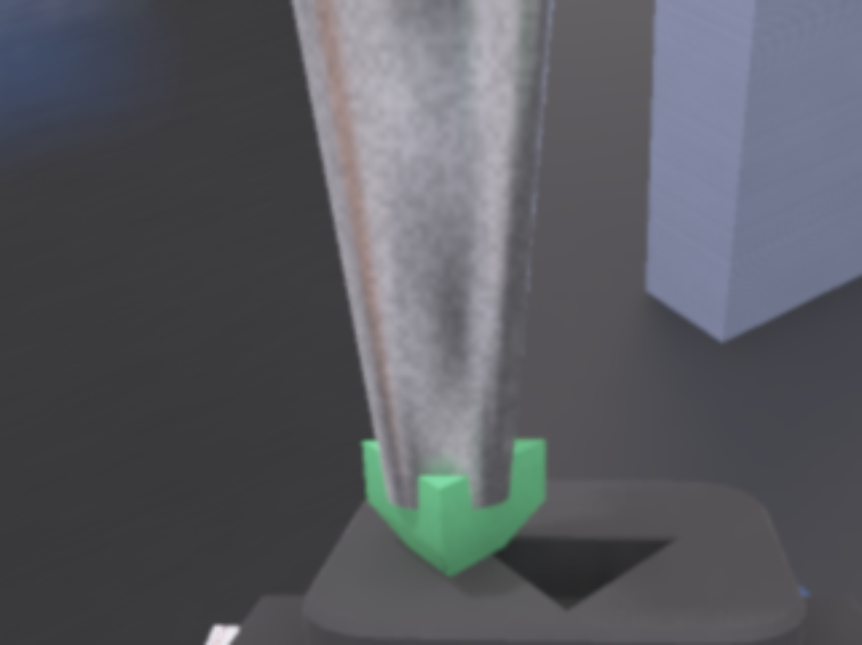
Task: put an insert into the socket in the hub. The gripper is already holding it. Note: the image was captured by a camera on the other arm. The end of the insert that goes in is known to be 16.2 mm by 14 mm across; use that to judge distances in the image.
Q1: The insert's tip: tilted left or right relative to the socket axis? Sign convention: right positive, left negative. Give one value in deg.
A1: 0.2
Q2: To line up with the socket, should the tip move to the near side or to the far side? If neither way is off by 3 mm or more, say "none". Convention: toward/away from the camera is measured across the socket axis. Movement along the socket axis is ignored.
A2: none
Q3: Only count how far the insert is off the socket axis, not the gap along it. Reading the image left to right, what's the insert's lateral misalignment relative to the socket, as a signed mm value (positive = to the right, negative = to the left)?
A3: -10.4 mm
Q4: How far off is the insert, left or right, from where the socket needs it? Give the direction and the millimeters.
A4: 10.4 mm left
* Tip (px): x=454, y=556
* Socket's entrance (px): x=570, y=558
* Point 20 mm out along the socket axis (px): x=571, y=328
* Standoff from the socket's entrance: 0.2 mm
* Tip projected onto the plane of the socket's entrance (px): x=454, y=557
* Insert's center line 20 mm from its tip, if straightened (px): x=444, y=326
